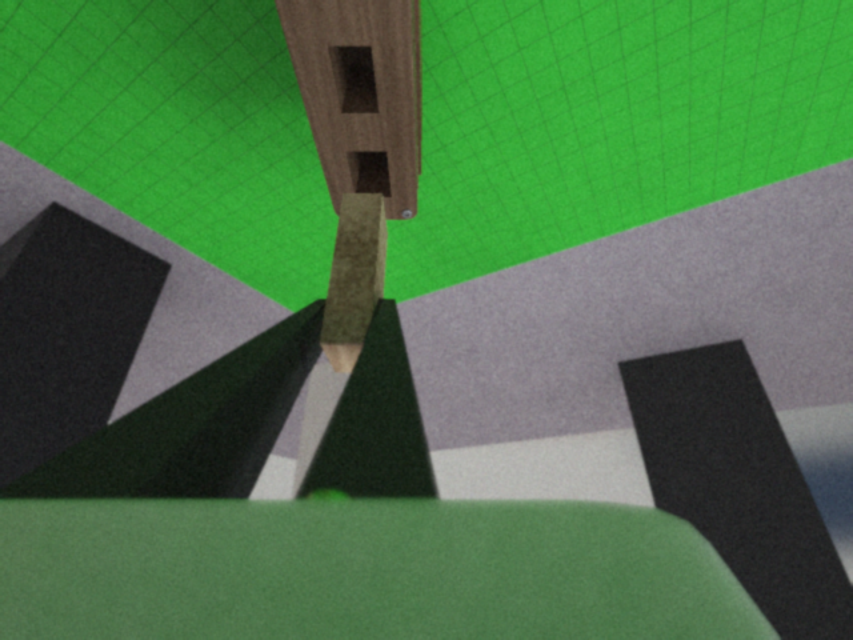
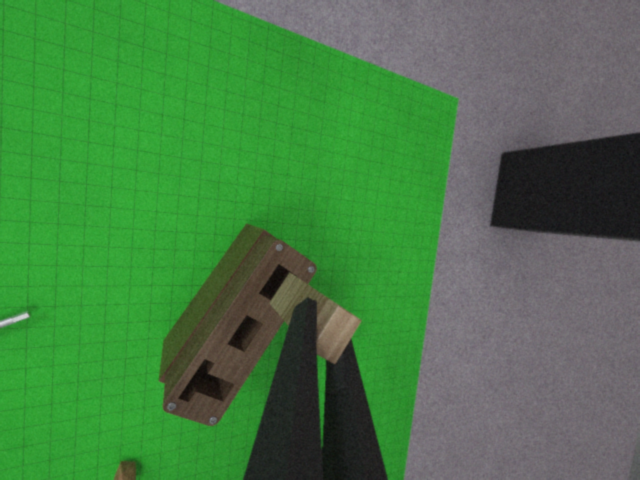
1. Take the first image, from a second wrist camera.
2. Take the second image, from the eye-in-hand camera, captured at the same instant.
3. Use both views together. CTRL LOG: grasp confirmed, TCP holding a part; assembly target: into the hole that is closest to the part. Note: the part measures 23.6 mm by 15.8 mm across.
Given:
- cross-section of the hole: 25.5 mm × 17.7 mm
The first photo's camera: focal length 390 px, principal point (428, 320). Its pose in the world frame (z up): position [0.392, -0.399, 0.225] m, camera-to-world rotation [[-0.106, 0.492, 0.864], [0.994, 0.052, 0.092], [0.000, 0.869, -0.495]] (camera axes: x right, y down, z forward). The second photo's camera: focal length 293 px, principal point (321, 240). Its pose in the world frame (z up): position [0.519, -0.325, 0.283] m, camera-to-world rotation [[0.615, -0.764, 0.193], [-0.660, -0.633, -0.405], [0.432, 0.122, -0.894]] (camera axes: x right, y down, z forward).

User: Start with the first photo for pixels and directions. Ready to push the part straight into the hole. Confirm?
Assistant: Yes. It's lined up and straight, so guide it straight in.
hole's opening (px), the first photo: (370, 175)
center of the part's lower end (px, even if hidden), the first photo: (366, 214)
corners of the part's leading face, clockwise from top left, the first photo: (344, 193), (381, 193), (386, 232), (353, 232)
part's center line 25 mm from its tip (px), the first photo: (361, 260)
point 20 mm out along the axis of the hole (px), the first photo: (366, 207)
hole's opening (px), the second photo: (278, 284)
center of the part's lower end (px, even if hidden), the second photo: (288, 293)
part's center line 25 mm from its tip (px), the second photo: (302, 305)
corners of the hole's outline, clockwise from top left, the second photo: (278, 263), (296, 275), (278, 304), (258, 293)
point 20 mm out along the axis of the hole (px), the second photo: (287, 291)
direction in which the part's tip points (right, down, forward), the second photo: [-0.43, -0.13, 0.89]
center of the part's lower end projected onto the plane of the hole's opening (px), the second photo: (278, 284)
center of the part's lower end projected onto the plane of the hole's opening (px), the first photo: (370, 175)
